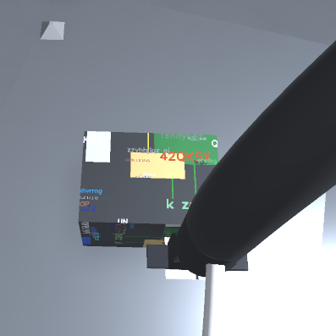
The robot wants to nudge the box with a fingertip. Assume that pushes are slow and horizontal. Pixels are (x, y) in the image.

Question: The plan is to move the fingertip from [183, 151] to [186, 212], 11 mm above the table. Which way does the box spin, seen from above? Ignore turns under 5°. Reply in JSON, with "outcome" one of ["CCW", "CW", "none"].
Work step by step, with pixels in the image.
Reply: In the image, it goes mostly down.
The center of mass is at [147, 192]. Projected to the push's height, it's at [144, 203].
The push's line passes right of the center of mass.
Pushing down, right of the center of mass, turns it clockwise.
Answer: {"outcome": "CW"}
